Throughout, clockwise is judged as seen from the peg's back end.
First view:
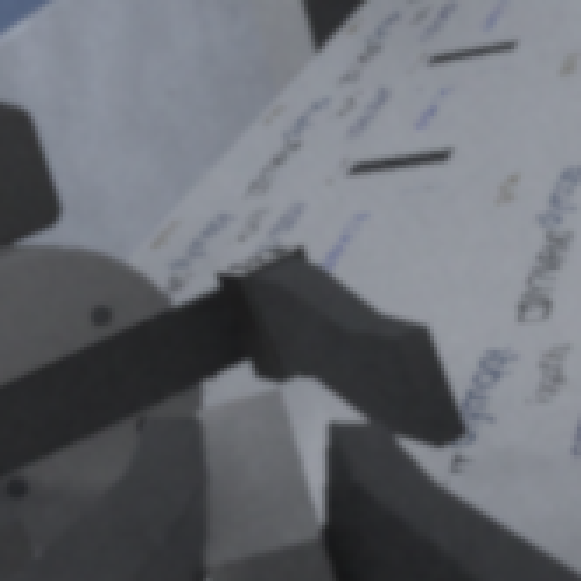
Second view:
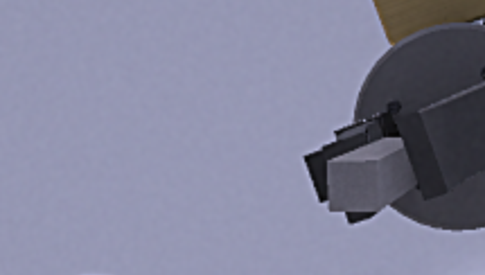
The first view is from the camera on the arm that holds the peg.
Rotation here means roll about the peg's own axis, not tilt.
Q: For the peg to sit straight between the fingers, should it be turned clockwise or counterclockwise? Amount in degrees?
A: 18.0 deg clockwise
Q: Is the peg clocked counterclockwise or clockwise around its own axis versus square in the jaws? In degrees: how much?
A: 18.0 deg counterclockwise
